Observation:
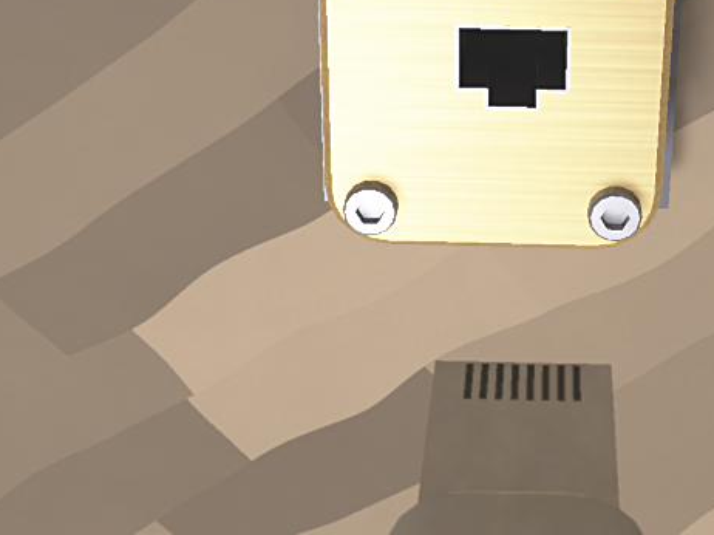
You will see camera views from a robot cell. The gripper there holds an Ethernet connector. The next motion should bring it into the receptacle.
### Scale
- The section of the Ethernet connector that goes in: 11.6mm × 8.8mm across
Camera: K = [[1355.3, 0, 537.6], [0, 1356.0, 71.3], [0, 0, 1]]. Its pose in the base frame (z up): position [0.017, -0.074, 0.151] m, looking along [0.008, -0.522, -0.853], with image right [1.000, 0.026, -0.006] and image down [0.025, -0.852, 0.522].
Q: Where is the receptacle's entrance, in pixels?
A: (512, 59)

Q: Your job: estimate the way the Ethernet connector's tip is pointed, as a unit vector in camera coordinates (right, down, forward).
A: [0.01, -0.45, 0.90]

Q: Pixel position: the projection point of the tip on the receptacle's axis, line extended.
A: (494, 383)

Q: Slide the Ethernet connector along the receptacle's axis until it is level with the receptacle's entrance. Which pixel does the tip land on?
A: (529, 69)

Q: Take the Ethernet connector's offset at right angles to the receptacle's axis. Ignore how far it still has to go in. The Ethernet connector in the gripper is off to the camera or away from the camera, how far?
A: Away from the camera, 1.1 mm.

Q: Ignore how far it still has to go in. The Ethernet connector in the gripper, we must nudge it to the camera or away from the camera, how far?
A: To the camera, 1.1 mm.

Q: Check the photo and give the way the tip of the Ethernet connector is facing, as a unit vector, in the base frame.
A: [0.01, -0.09, -1.00]

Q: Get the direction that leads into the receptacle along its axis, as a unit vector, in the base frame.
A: [0.00, -0.19, -0.98]

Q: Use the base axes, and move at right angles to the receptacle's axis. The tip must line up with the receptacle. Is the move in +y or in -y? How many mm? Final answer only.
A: +y, 1.1 mm

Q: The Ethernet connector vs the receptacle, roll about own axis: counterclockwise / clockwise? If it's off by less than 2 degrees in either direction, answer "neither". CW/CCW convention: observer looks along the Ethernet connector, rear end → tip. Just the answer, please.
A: neither

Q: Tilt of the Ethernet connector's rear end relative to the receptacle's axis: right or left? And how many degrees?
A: Left, 0.4 degrees

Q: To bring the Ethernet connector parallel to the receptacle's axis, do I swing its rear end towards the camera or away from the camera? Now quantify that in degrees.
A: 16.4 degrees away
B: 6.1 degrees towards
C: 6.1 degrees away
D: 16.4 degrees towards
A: B

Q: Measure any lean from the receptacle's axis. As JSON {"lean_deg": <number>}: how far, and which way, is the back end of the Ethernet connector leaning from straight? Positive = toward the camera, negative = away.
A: {"lean_deg": -6.1}

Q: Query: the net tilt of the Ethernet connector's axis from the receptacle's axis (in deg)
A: 6.1 degrees
